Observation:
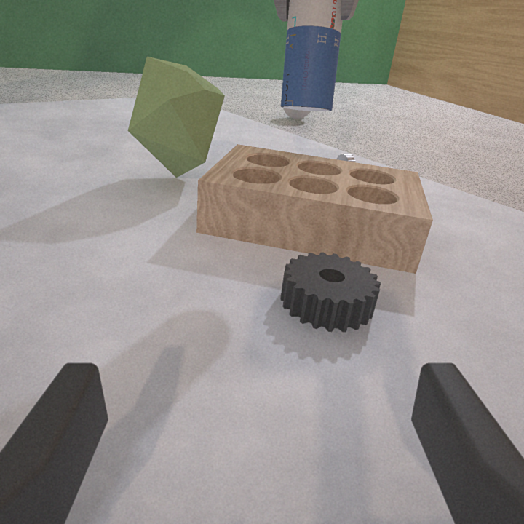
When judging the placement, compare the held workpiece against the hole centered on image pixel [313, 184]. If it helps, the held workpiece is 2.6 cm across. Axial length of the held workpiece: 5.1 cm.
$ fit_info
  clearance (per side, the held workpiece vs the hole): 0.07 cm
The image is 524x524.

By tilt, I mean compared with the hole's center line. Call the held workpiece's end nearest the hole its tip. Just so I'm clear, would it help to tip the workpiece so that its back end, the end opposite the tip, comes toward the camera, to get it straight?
Yes

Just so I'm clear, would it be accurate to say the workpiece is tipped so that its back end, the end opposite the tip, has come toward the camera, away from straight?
No

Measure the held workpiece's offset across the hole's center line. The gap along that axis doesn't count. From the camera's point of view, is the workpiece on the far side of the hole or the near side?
The near side

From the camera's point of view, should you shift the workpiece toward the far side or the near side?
The far side

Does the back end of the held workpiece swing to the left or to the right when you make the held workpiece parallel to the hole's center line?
right

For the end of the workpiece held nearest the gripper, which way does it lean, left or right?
left

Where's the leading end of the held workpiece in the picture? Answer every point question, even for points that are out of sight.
(306, 109)

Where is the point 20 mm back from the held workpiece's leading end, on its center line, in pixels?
(310, 66)

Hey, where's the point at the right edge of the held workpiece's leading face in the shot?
(332, 110)

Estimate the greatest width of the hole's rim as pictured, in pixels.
48

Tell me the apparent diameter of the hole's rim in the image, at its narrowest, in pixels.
16

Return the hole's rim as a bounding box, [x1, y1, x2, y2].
[289, 176, 337, 193]

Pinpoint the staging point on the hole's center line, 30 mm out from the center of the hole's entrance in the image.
(322, 130)

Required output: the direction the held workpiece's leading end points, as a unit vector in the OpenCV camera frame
[-0.08, 0.96, 0.26]

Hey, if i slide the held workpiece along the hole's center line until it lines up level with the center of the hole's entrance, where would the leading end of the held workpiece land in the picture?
(295, 187)
